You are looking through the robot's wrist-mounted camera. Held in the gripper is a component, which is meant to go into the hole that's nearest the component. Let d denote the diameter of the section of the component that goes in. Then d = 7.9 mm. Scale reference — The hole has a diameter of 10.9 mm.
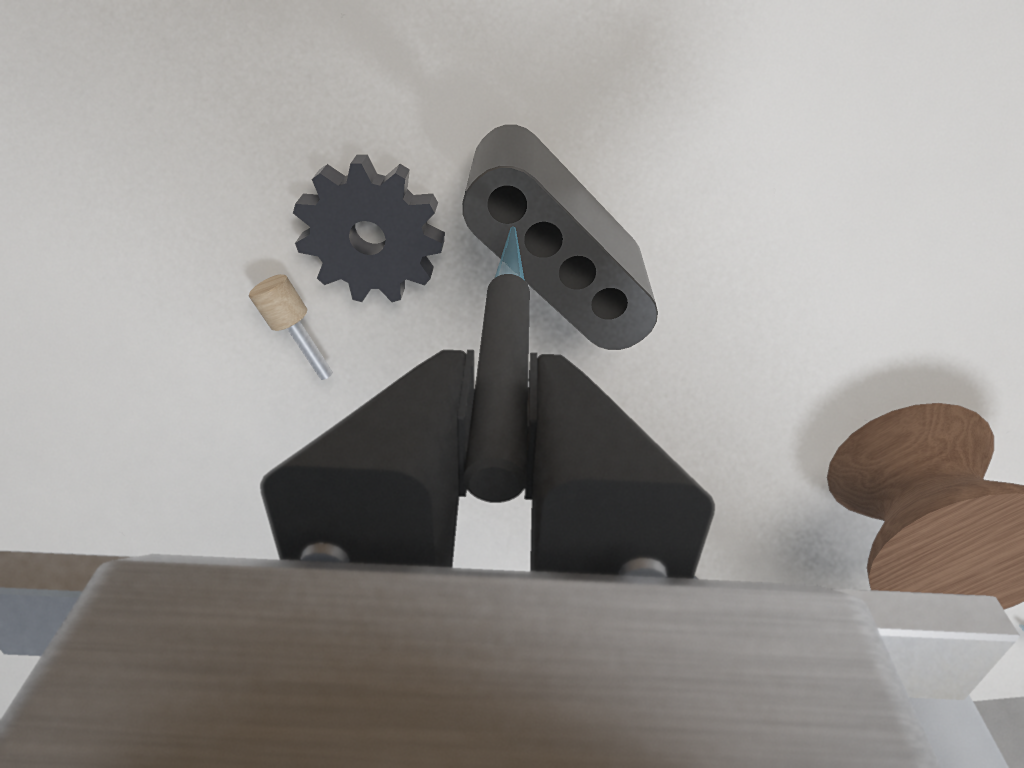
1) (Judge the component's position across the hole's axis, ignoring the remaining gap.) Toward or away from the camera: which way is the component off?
Away from the camera

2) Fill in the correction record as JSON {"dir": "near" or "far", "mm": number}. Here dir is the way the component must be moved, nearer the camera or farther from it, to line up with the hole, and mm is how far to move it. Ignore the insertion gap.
{"dir": "near", "mm": 4.1}

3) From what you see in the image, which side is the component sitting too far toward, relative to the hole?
The right

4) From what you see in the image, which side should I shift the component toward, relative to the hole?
The left
